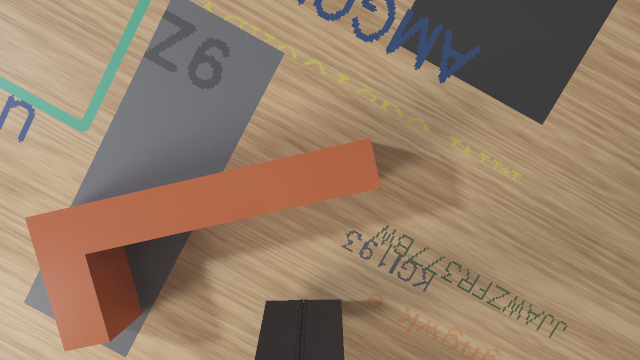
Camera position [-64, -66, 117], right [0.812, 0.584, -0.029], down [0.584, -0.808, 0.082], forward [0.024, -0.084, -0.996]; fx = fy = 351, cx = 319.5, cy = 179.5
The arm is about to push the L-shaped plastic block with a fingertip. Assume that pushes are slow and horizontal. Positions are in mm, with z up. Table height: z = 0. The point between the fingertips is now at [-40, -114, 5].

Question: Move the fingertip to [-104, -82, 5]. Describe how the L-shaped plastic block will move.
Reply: It slides, and turns counterclockwise by about 45° (seen from above).

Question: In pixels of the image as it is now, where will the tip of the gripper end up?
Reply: [199, 117]

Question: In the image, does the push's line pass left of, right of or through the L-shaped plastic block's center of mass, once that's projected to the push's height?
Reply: Right of it
